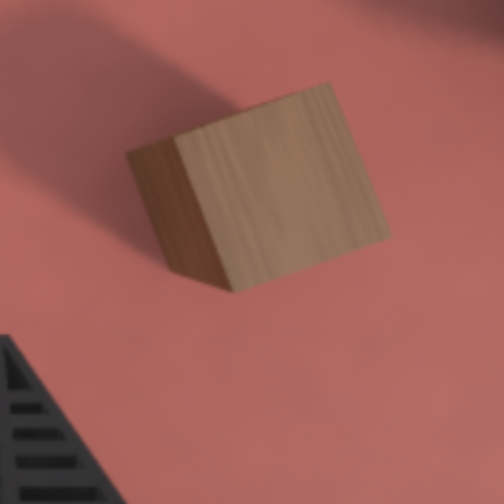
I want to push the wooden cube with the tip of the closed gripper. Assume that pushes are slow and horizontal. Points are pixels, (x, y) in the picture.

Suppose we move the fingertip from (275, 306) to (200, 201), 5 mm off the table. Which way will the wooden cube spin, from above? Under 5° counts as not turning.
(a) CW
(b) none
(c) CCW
a

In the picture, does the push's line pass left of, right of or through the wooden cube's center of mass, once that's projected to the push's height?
Left of it

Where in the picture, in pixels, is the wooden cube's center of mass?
(239, 188)

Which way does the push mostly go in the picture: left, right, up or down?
up
